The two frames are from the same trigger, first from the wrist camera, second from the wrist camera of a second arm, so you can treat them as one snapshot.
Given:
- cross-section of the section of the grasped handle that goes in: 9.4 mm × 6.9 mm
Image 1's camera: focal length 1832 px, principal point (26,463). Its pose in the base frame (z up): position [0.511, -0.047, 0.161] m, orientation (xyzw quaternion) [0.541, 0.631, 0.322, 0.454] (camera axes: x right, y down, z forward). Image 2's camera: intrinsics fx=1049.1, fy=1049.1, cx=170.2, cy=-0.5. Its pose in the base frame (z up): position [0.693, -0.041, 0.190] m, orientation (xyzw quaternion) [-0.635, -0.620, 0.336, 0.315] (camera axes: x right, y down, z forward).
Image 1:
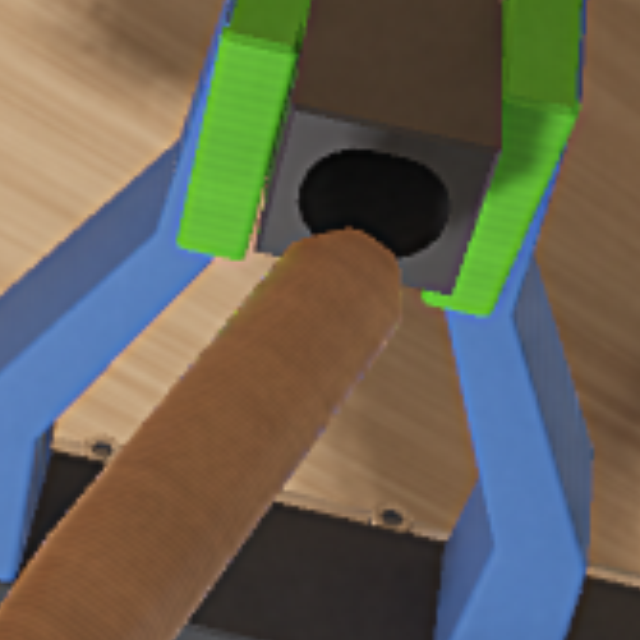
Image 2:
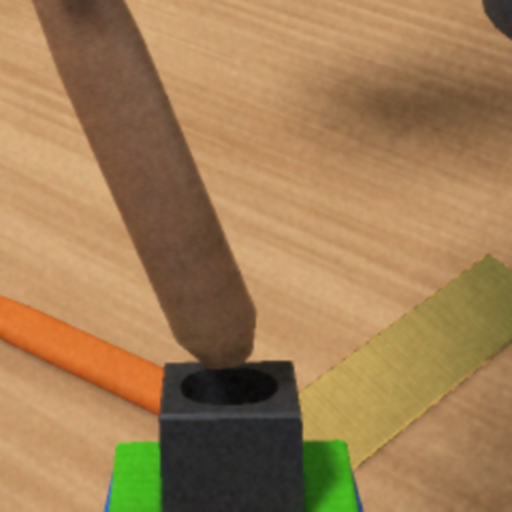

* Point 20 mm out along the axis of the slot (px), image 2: (223,208)
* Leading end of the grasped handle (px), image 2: (228,355)
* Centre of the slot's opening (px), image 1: (373,204)
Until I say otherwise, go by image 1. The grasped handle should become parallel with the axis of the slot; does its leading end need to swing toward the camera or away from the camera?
Away
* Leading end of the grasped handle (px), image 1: (363,260)
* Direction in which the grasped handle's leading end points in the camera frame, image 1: [0.52, -0.59, 0.61]
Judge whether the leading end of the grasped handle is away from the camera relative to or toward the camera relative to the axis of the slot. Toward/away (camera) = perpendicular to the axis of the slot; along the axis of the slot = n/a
Away
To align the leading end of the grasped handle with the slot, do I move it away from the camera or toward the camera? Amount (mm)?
2 mm toward
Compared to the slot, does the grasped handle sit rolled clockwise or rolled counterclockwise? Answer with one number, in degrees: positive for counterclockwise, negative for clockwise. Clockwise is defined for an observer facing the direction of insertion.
-16
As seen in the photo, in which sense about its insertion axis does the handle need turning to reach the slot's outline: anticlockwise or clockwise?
anticlockwise
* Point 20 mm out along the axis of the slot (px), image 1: (357,361)
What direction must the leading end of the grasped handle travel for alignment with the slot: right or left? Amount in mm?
0 mm
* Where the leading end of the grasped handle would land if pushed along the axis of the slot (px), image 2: (229,394)
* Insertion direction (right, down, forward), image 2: [0.03, 0.99, 0.12]
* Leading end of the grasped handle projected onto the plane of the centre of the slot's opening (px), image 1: (367,228)
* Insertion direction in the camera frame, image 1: [0.20, -0.60, 0.77]
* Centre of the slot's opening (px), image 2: (229,385)
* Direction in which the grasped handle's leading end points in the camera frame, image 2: [0.37, 0.90, 0.23]
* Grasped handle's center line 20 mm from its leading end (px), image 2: (160,194)
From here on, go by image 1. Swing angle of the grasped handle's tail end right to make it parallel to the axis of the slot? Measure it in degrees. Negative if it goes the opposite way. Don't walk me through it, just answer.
20
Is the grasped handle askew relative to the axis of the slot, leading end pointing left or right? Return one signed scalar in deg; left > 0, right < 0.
-20
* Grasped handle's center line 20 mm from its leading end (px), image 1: (235,426)
